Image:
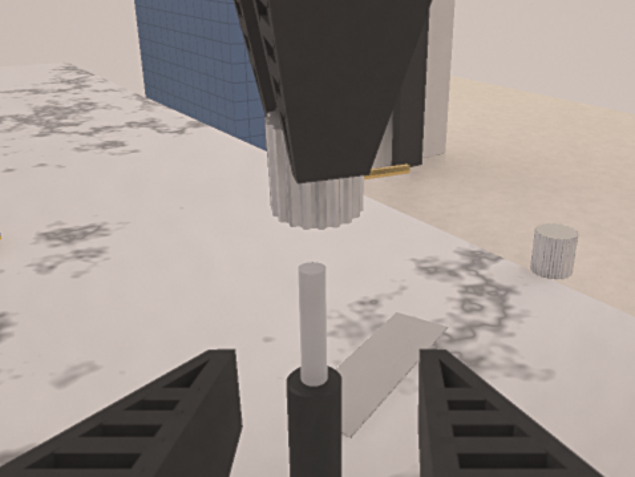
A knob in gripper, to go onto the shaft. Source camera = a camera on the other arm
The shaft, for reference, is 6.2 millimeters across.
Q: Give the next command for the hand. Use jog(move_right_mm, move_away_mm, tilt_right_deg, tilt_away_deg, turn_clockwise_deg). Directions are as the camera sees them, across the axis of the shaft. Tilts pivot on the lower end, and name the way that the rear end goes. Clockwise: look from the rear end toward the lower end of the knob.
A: jog(-1.5, -9.5, 1, 7, 0)
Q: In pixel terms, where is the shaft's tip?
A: (312, 268)
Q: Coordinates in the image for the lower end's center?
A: (317, 207)
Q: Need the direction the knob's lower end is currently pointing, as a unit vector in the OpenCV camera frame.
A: [-0.03, 0.86, 0.51]
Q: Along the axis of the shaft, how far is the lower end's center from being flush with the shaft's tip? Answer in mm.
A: 11 mm
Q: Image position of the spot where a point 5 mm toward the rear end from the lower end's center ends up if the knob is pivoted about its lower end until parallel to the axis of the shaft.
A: (317, 186)
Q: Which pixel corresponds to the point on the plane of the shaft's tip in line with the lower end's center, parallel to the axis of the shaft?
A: (318, 250)
